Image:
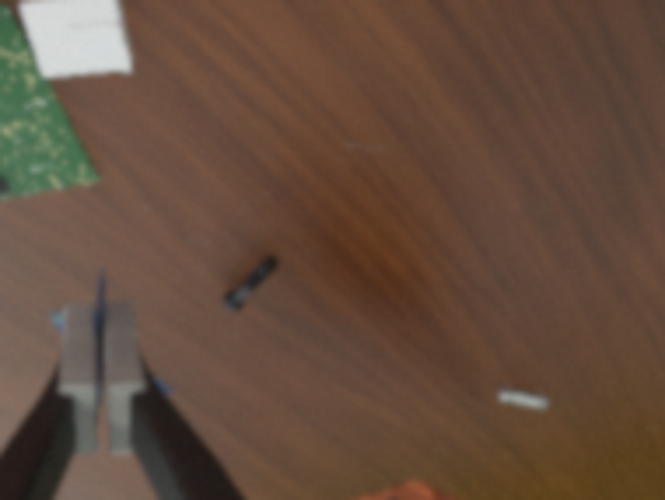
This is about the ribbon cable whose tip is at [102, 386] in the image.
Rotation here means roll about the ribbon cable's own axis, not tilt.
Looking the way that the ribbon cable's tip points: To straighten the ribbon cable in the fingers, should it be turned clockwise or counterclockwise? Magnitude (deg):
9° counterclockwise

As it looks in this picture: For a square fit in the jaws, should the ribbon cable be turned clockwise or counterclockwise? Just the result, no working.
Counterclockwise
